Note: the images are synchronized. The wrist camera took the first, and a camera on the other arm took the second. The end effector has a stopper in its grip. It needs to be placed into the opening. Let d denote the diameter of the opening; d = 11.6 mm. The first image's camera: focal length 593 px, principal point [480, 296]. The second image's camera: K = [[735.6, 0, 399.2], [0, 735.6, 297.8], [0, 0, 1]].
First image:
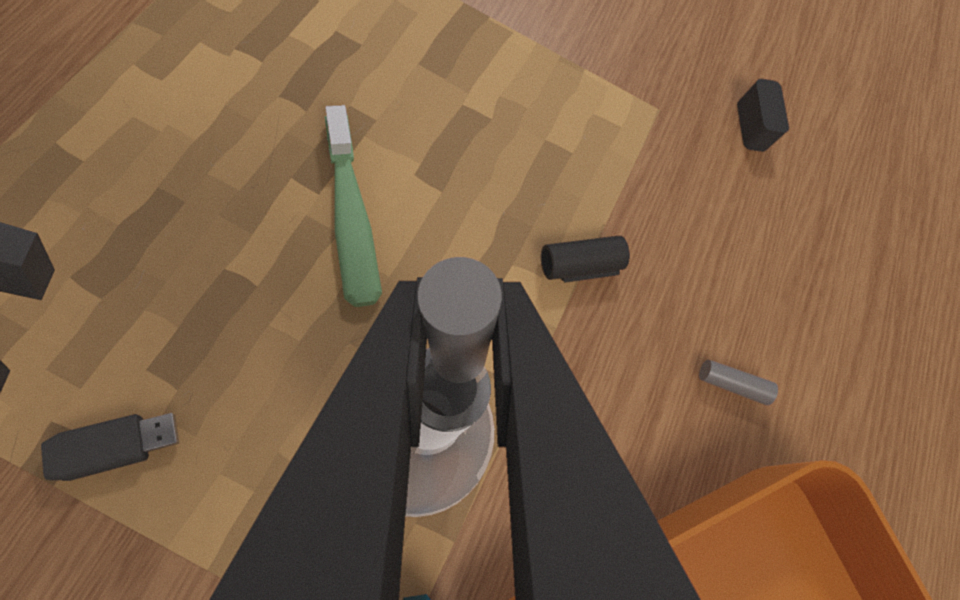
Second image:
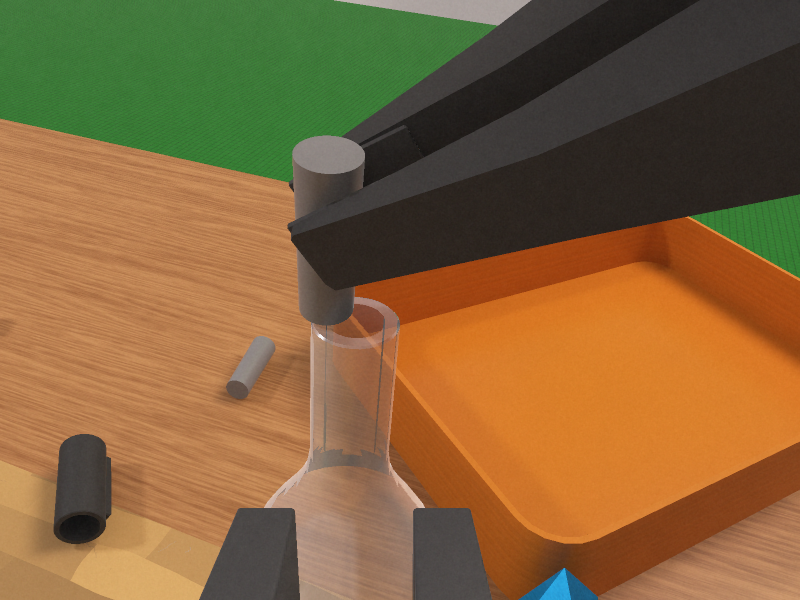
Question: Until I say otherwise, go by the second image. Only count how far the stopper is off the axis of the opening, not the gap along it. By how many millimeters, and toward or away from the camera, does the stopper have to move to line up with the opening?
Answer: 2 mm toward the camera.
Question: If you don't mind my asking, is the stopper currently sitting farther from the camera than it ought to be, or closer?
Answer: farther
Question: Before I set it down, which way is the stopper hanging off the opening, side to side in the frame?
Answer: Left
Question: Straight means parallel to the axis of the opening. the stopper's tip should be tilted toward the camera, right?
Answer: yes
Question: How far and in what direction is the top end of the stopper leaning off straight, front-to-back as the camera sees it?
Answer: 9° toward the camera
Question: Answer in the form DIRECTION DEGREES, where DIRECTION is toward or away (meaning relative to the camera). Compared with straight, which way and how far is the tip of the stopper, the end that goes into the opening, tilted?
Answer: away 9
